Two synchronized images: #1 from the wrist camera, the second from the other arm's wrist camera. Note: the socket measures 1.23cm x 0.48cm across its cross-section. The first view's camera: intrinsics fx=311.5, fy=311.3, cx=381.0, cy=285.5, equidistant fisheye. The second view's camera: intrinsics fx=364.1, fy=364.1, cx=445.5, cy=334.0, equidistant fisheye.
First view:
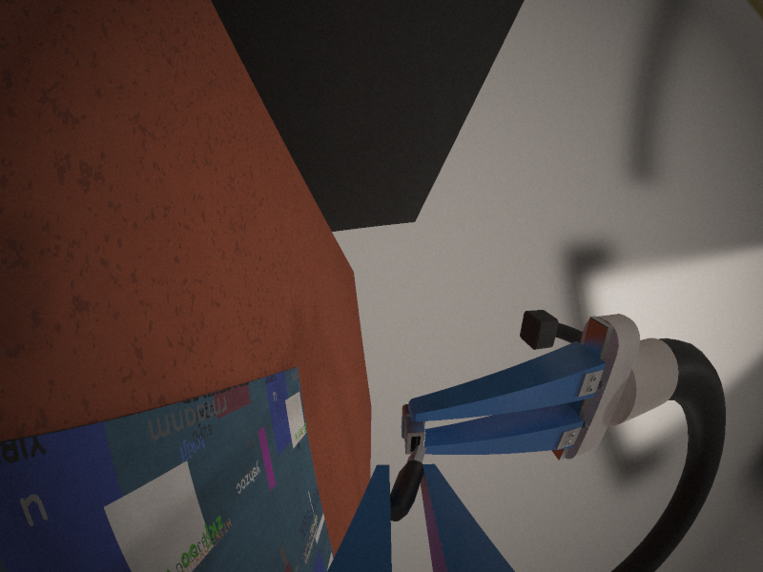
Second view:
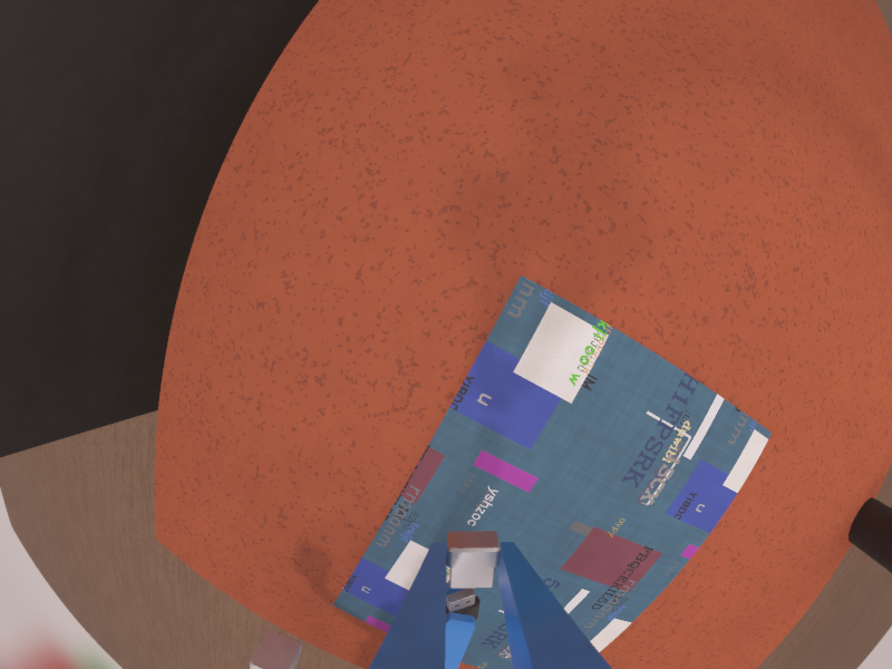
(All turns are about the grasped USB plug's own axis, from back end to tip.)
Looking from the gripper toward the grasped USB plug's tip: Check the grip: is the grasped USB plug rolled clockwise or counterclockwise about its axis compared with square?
clockwise

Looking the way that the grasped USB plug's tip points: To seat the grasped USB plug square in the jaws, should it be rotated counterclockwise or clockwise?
counterclockwise

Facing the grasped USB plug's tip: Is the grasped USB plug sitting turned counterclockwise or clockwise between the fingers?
counterclockwise

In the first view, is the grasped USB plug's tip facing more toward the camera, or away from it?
away

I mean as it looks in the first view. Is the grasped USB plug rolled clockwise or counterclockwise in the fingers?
clockwise
